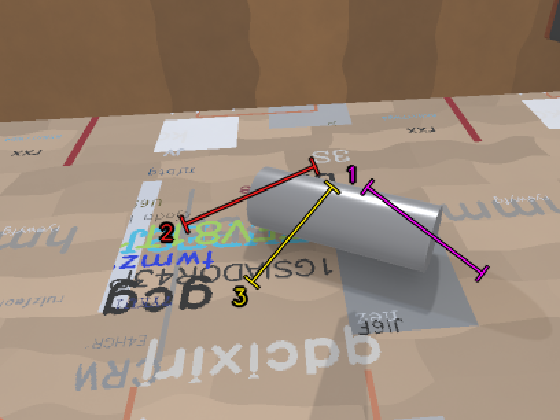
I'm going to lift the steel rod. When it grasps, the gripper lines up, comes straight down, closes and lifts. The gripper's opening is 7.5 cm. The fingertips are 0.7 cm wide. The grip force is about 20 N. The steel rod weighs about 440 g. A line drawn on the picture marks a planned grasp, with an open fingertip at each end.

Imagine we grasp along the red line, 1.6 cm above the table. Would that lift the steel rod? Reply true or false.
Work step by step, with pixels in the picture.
Open fingertips: (184, 224) and (314, 166)
Way in: clear.
The fingers overlap it by 1.3 cm from their tips.
They meet a corner or a slope.
That's too steep for friction to hold.
Answer: false
